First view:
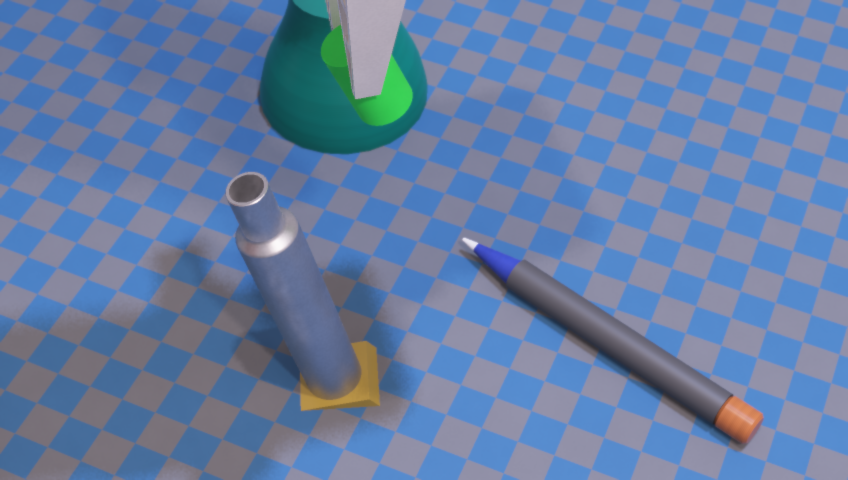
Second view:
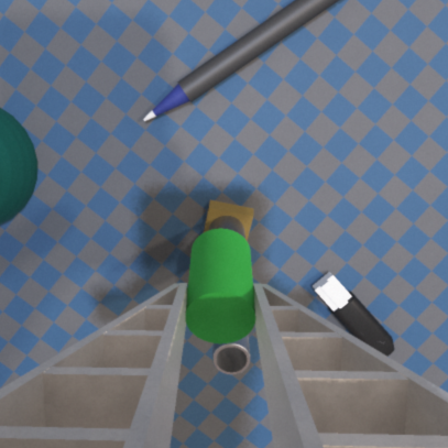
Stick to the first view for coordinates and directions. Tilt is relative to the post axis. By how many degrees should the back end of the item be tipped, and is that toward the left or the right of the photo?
10°, toward the right.
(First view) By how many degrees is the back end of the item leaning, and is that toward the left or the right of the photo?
10°, toward the left.
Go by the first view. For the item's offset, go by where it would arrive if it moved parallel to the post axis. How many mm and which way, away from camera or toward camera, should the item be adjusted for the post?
2.0 mm toward the camera.
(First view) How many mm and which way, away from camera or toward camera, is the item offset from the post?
2.0 mm away from the camera.
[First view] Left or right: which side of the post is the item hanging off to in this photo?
right
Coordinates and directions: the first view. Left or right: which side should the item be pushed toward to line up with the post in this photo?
left
